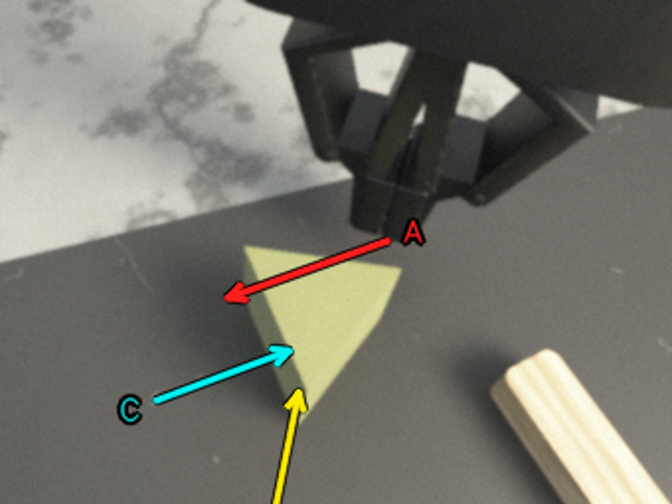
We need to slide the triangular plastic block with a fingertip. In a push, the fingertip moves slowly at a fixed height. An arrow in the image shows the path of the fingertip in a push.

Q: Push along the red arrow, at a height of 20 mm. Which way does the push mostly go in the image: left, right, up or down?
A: left

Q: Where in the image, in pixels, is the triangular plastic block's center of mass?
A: (311, 323)

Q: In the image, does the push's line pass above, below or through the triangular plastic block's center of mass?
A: Above it

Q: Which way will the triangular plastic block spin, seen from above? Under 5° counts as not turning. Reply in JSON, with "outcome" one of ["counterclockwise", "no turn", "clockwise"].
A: {"outcome": "counterclockwise"}
